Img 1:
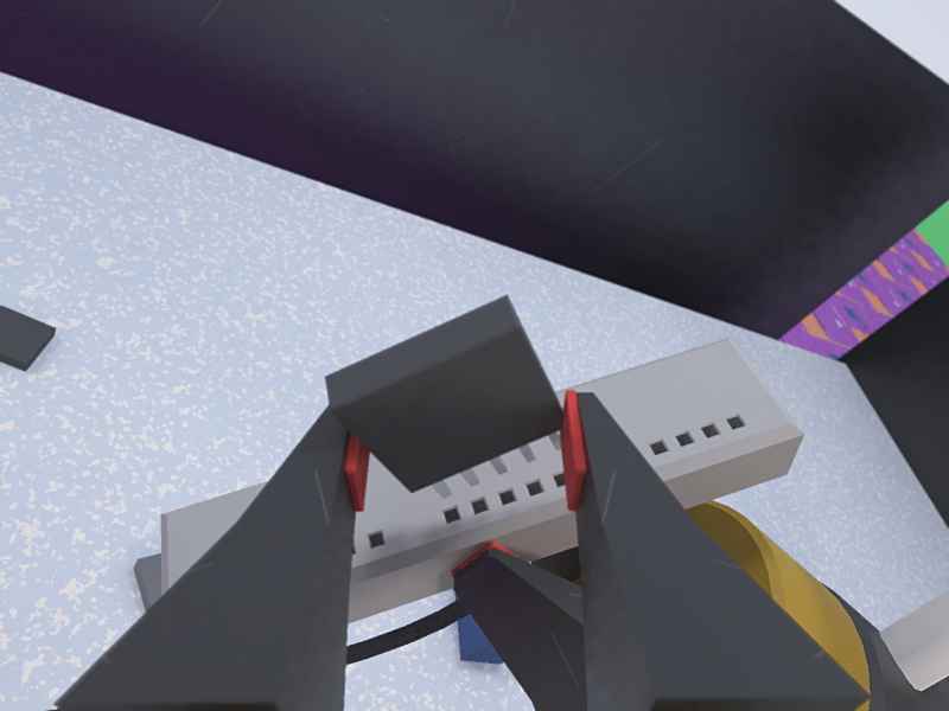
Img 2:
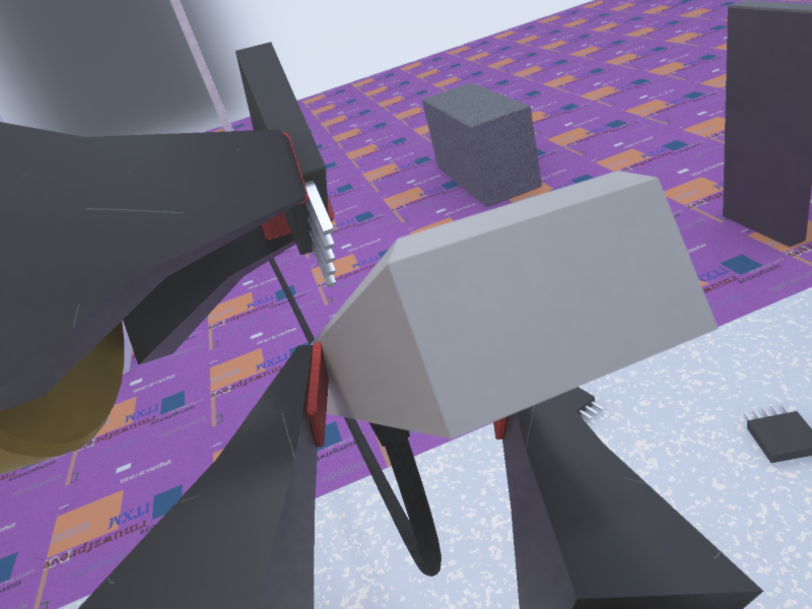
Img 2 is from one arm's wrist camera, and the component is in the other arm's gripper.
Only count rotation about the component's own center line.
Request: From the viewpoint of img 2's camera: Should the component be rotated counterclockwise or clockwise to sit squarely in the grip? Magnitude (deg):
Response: counterclockwise, 15 degrees
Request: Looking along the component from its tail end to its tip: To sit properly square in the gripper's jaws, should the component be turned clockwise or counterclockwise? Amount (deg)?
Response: clockwise, 15 degrees
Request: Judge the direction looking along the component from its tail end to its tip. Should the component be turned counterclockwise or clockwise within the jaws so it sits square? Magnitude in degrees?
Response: clockwise, 15 degrees
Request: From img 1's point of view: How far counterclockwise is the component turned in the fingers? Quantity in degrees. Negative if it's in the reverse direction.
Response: 15
